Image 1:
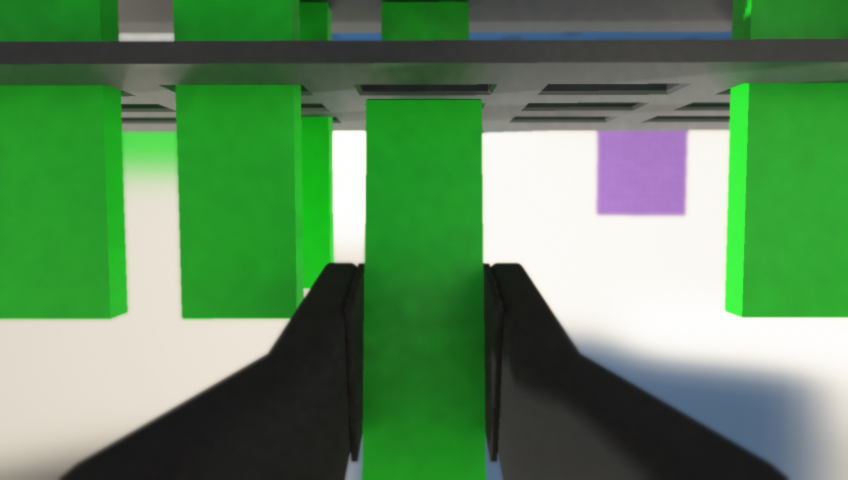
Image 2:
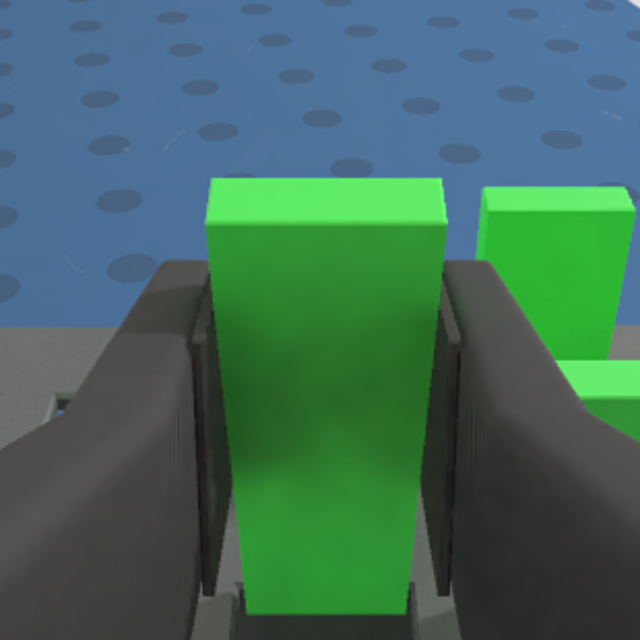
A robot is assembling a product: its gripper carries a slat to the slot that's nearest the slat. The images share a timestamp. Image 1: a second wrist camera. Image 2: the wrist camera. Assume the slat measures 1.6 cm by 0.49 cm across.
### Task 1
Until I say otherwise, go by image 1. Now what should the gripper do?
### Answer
Tilt the slat's back end 9 degrees away from the camera, pivoting on its tip. Shift the slat 1.4 mm toward the camera. Then push it straight in.

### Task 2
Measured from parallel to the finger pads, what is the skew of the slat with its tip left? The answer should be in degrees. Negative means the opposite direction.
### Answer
0
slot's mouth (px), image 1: [425, 90]
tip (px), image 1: [424, 104]
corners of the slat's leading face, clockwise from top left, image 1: [366, 98], [481, 98], [478, 109], [369, 109]
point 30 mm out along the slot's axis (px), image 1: [425, 303]
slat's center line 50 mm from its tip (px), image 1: [424, 468]
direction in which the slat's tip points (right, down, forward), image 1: [0.00, -0.99, 0.10]
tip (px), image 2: [326, 592]
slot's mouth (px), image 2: [324, 615]
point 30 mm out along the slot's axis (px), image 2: [323, 393]
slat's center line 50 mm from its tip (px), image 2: [326, 229]
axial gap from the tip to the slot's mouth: 1.7 mm
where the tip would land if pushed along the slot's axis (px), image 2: [326, 603]
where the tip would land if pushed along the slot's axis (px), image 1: [423, 92]
